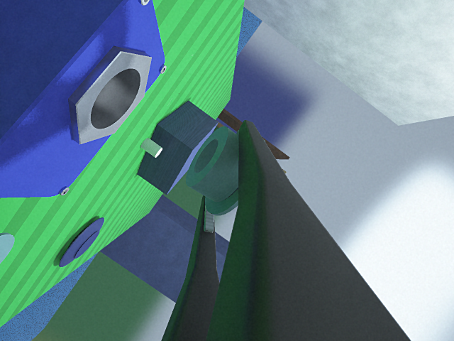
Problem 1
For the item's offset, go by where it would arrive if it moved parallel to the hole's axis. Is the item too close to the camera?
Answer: Yes.
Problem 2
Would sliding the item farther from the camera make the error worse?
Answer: No
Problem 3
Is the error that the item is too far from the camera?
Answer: No
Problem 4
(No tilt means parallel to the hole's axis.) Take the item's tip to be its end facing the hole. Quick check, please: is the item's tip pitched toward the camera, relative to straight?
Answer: Yes
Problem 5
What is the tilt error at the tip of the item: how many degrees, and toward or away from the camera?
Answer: 20° toward the camera
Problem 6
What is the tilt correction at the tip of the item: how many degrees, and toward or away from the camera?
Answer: 20° away from the camera
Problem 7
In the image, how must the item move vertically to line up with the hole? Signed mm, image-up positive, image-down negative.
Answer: -3.3 mm
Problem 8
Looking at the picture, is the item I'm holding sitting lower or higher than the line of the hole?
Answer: higher
